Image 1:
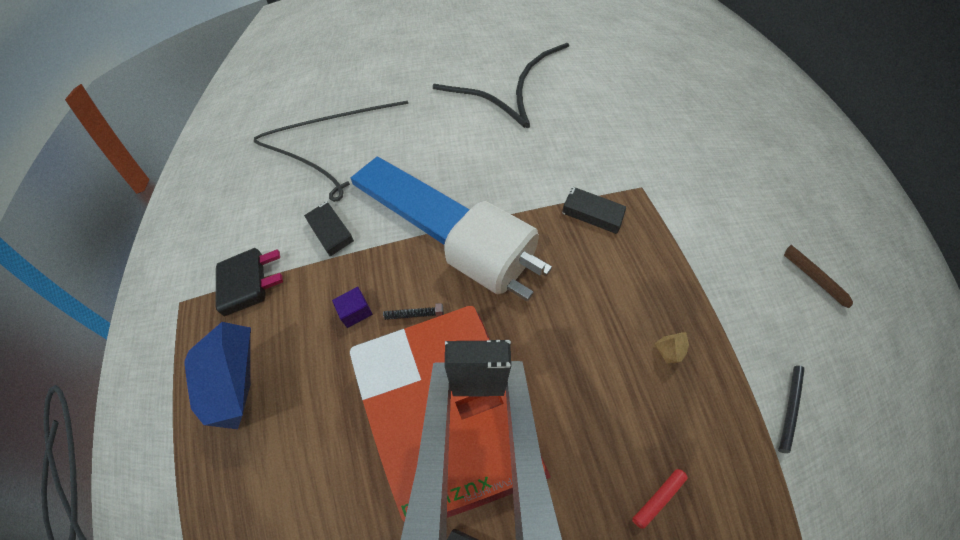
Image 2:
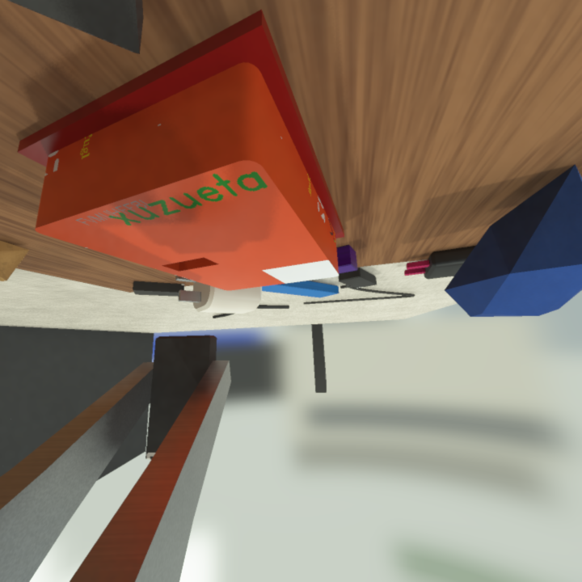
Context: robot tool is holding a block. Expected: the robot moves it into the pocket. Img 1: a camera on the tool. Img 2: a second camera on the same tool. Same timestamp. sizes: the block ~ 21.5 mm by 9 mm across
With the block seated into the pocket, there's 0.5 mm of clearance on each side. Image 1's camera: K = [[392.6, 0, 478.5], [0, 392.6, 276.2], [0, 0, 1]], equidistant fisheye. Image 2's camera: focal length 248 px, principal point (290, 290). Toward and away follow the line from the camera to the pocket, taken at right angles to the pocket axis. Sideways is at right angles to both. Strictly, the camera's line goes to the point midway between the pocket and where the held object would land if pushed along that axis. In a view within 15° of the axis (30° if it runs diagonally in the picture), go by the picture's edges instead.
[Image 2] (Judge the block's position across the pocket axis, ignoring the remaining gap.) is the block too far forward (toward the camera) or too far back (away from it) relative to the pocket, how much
too far back, 1 mm
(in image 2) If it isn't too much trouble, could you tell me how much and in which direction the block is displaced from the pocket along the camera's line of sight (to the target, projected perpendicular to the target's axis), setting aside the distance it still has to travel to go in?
1 mm away from the camera
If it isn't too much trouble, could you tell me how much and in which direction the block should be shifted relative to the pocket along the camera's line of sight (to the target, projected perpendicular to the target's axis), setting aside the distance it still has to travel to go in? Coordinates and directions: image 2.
1 mm toward the camera
